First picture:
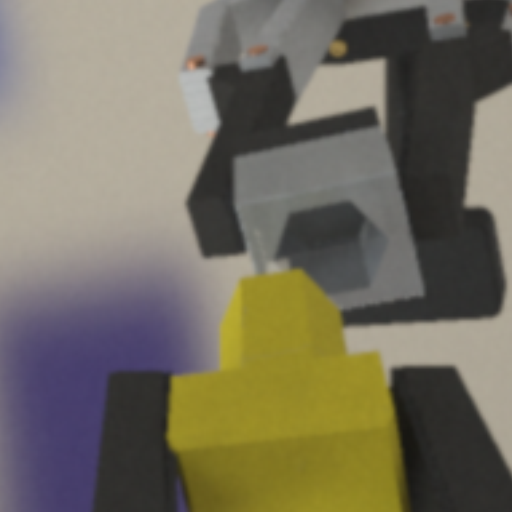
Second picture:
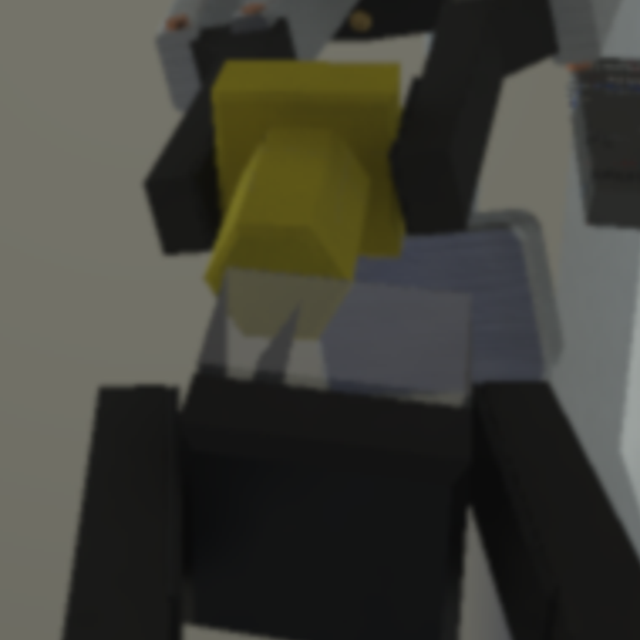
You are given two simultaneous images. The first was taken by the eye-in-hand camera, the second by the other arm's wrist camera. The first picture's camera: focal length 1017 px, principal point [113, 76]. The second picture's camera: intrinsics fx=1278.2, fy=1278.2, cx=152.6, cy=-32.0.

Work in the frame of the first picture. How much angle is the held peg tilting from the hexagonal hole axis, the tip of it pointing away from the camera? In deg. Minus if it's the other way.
0.2

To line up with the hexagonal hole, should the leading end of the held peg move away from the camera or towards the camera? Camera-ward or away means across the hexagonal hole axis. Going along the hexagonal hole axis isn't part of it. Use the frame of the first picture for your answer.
Towards

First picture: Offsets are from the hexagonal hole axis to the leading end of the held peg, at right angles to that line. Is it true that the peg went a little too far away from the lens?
Yes

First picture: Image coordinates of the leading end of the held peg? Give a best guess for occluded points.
[278, 312]

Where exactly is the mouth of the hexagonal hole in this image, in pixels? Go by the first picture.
[330, 250]

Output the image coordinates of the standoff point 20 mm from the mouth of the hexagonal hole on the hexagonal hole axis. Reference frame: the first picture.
[342, 324]

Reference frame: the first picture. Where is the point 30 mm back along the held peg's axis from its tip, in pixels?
[291, 454]

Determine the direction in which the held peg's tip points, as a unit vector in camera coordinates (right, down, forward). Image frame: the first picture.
[0.10, -0.36, 0.93]

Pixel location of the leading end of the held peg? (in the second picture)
[274, 287]

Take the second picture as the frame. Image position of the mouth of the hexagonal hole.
[344, 370]

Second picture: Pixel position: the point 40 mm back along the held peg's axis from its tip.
[316, 138]

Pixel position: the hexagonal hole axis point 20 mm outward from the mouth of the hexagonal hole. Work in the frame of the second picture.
[358, 270]

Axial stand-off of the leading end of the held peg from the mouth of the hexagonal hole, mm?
12 mm

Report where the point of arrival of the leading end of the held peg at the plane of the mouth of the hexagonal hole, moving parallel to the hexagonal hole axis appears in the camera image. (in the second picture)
[259, 347]

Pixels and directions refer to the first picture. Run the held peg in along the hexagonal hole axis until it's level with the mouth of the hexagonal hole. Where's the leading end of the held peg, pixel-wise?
[275, 269]
